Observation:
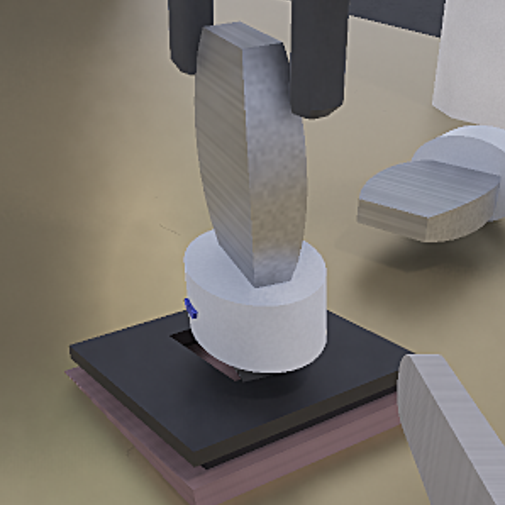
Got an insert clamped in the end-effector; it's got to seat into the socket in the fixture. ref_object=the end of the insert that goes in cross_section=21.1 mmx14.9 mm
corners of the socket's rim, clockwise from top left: [168, 335], [238, 313], [309, 354], [235, 381]
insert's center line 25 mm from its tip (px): [251, 234]
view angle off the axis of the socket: 62.9°
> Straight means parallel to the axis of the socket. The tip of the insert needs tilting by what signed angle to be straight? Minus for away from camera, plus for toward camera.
+4.8°
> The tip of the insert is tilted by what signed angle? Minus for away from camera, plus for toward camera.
-4.8°
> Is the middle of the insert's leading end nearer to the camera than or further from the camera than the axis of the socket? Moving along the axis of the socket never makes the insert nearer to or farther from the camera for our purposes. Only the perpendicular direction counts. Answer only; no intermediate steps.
nearer
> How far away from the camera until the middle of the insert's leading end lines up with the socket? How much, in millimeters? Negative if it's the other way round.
5.8
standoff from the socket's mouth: 1.3 mm
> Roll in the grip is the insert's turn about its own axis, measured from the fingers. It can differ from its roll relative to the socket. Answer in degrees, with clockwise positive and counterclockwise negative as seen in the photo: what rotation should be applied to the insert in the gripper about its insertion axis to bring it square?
-16.2°
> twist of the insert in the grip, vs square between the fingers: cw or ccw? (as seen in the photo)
cw
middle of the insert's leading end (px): [257, 351]
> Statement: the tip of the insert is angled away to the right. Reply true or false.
true
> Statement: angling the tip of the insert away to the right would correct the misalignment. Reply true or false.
false
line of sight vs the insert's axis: 57.6°
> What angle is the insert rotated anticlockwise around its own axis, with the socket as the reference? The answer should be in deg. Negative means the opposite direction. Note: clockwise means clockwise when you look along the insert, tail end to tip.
-16.4
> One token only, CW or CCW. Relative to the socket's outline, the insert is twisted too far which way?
CW
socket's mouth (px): [237, 344]
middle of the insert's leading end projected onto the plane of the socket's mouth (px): [257, 357]
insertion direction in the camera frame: [0.05, 0.90, 0.43]
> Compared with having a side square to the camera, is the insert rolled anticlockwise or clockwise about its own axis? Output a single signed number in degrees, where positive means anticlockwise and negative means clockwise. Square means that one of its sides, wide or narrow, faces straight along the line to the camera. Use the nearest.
18.7
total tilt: 5.2°
